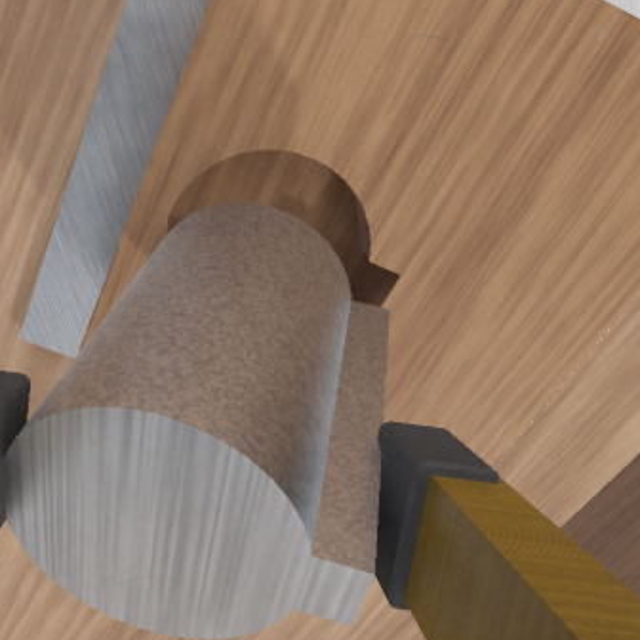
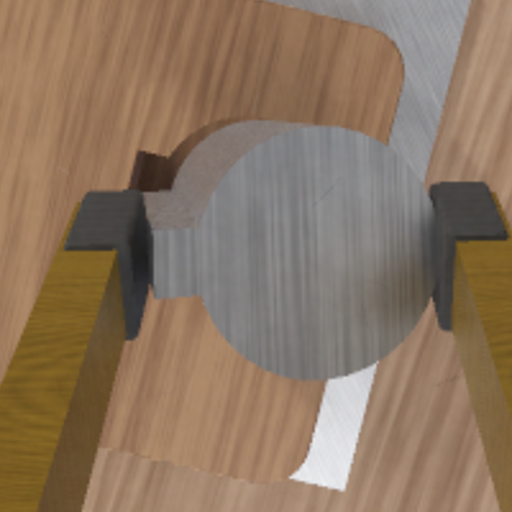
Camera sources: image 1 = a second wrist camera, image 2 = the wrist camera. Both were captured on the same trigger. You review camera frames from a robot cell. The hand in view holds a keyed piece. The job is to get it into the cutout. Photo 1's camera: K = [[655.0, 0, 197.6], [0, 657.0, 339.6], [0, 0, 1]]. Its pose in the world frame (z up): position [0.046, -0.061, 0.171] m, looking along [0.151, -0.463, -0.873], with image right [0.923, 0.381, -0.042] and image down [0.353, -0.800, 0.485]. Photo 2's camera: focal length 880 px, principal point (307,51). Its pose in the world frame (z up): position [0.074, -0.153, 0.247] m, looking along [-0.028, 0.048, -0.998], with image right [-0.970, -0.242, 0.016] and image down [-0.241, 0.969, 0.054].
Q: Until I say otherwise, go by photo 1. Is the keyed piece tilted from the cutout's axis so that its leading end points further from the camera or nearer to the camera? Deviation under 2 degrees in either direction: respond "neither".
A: Nearer
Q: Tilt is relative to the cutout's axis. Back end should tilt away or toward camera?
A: toward
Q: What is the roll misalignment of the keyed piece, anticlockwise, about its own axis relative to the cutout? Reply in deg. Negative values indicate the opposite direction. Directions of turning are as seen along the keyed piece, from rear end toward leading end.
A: 15
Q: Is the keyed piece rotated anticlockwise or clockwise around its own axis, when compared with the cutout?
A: Anticlockwise
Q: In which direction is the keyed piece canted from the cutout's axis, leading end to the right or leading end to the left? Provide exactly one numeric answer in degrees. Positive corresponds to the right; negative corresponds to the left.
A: 13
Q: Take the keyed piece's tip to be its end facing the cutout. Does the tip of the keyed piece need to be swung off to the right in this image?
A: No.
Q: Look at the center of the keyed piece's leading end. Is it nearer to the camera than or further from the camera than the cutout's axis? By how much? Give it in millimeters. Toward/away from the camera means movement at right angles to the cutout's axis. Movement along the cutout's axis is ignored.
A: Further, 2.2 mm
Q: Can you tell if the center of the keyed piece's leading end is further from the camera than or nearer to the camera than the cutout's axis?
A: Further
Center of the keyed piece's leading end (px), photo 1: (246,300)
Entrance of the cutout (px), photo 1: (265,255)
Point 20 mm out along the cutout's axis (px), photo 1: (270,297)
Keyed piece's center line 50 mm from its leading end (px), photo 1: (165,494)
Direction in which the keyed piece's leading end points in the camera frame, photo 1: [0.26, -0.54, 0.80]
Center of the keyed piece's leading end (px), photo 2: (258,209)
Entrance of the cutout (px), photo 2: (245,207)
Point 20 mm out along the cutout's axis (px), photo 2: (240,229)
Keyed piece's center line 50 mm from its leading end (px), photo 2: (311,245)
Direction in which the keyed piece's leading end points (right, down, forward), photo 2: [-0.22, 0.06, 0.97]
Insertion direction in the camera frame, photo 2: [-0.02, -0.05, 1.00]
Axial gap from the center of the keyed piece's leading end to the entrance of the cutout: 15.7 mm
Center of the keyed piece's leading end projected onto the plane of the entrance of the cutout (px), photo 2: (261,193)
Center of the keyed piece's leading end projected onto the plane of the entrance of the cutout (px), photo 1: (244,267)
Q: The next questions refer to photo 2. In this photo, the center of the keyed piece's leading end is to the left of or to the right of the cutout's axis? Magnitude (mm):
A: Right, 3.6 mm
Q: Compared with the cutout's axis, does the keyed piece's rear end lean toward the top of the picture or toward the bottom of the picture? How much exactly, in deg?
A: Up, 6 degrees
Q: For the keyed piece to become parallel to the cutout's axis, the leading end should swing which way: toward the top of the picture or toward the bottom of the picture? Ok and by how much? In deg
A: Up, 6 degrees
